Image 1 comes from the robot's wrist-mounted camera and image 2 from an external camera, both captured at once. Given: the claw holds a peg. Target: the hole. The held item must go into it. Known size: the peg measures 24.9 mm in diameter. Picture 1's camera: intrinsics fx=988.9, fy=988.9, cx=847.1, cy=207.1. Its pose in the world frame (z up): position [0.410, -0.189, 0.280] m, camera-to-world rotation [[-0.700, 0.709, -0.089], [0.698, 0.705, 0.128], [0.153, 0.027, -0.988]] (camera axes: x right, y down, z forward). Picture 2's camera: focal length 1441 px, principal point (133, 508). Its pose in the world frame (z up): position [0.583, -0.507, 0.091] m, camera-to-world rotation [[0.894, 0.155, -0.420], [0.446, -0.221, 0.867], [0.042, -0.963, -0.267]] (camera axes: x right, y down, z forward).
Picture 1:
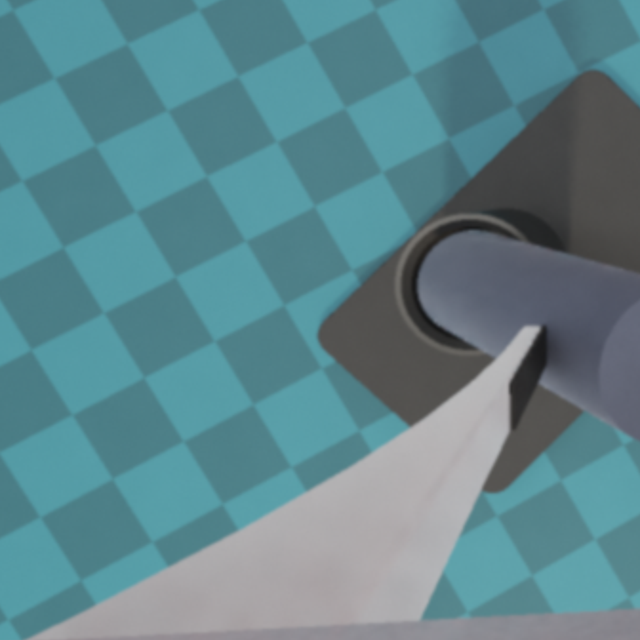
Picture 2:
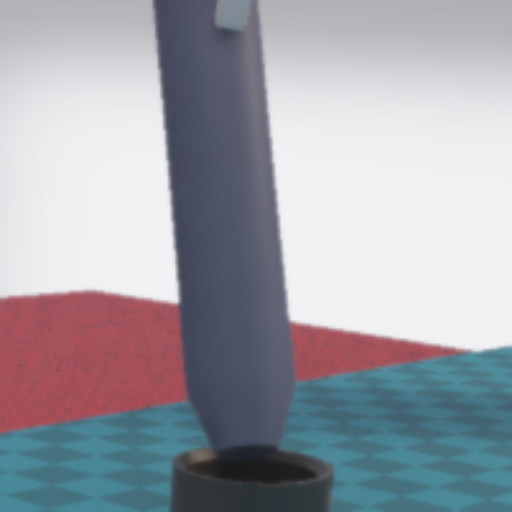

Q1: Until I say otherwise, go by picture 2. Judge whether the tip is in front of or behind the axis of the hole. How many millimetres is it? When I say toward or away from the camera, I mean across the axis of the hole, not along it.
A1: in front, 3.9 mm
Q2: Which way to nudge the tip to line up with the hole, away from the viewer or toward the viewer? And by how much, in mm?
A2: away, 3.9 mm
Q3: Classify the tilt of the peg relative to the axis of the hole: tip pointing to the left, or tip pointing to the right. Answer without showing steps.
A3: right
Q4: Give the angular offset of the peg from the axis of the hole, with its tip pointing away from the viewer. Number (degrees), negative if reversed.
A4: -27
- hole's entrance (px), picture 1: (470, 284)
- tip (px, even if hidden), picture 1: (454, 274)
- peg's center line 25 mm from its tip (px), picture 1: (485, 287)
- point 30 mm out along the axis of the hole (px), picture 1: (440, 298)
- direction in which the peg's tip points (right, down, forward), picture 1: [-0.60, -0.07, 0.79]
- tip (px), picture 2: (246, 452)
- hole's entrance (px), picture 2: (252, 464)
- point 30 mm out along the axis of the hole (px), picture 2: (261, 332)
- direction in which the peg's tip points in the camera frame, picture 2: [0.07, 0.97, -0.21]
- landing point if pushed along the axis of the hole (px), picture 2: (245, 468)
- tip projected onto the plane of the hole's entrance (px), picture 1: (458, 273)
